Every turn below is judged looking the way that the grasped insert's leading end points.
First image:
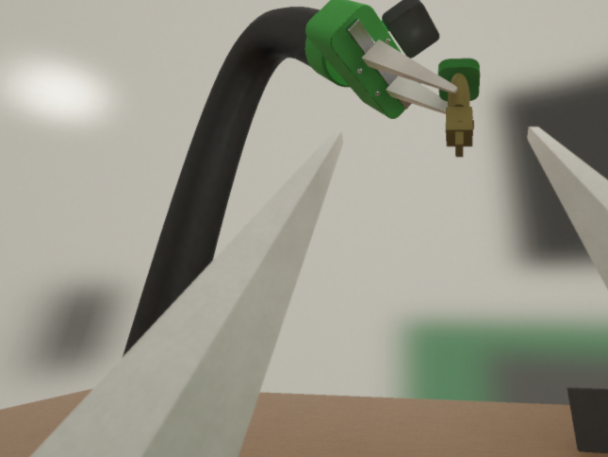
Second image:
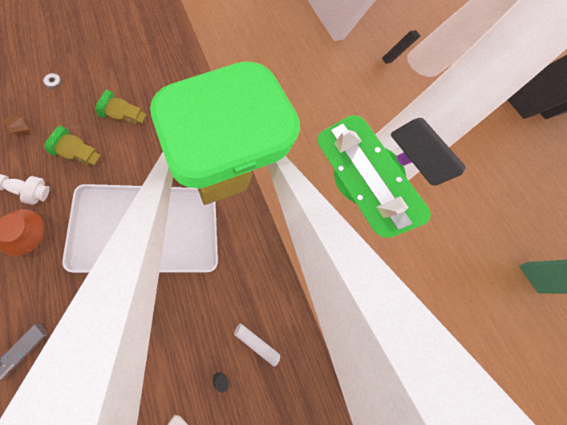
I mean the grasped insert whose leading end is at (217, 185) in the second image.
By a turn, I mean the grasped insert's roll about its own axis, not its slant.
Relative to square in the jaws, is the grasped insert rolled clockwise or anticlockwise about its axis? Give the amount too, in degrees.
Anticlockwise, 19.3 degrees
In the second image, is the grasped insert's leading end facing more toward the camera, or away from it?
Away
